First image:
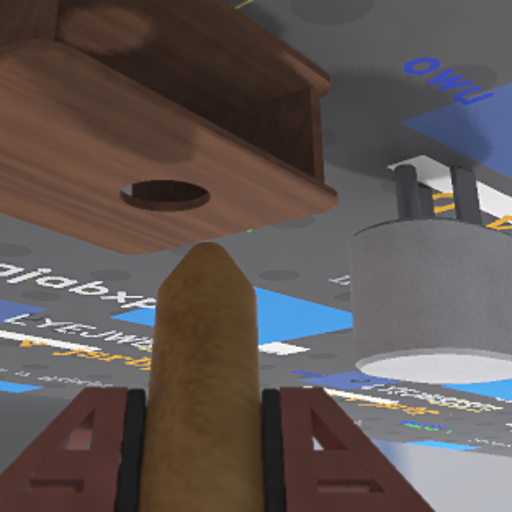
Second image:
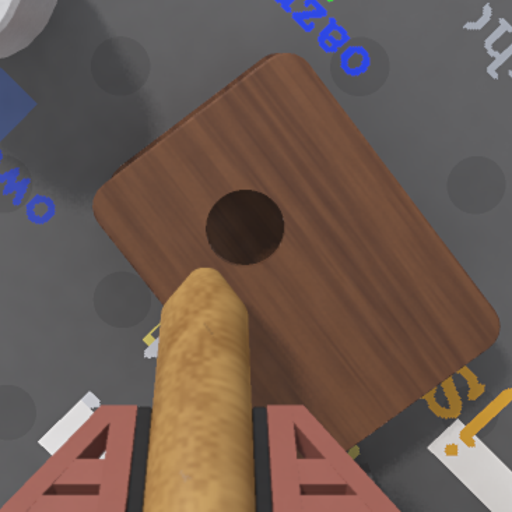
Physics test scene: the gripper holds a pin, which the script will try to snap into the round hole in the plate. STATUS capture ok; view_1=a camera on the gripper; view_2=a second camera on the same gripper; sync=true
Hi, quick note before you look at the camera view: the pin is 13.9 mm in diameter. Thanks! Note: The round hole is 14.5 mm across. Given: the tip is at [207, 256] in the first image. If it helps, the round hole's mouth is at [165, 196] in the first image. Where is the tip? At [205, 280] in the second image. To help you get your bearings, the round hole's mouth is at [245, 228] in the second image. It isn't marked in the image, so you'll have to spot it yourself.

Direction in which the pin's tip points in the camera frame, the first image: [0.00, -0.53, 0.85]

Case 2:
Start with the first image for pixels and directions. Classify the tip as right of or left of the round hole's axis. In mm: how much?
6.7 mm right
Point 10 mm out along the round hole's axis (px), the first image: [162, 258]
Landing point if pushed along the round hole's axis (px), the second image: [206, 261]
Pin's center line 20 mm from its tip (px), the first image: [205, 372]

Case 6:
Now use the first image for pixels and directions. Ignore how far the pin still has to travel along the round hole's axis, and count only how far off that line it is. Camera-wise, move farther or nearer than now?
Farther

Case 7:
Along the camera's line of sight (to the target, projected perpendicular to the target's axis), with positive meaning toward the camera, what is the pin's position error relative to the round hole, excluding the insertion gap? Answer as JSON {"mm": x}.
{"mm": 6.5}
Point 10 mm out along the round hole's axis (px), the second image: [247, 242]
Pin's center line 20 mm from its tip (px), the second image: [203, 378]
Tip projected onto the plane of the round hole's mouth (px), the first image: [208, 182]

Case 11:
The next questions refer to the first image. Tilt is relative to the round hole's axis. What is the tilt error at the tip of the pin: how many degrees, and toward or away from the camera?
28° away from the camera

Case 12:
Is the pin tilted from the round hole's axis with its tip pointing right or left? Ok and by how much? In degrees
1° right

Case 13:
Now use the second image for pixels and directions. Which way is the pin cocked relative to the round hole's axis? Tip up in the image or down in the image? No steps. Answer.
Up

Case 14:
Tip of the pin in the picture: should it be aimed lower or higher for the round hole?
lower
